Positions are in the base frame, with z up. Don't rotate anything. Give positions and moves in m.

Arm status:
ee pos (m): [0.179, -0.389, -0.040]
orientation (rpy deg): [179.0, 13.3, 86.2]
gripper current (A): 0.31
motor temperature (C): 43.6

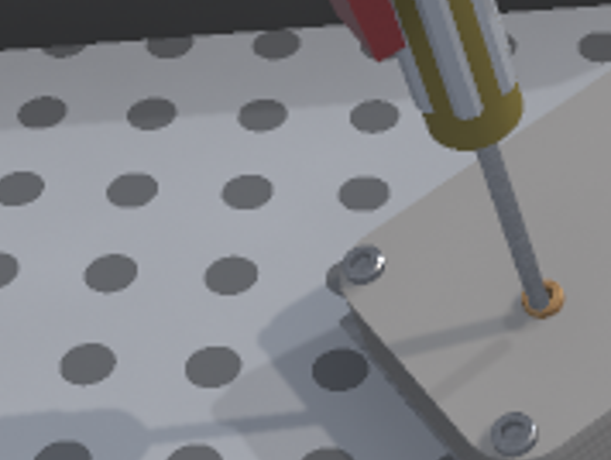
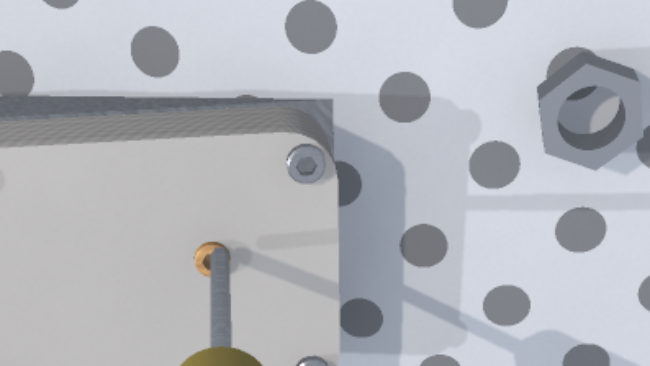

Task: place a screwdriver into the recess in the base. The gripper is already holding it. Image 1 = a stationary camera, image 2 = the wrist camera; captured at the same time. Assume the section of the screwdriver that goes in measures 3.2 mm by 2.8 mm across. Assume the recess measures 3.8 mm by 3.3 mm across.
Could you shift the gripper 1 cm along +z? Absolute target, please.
[0.179, -0.389, -0.030]
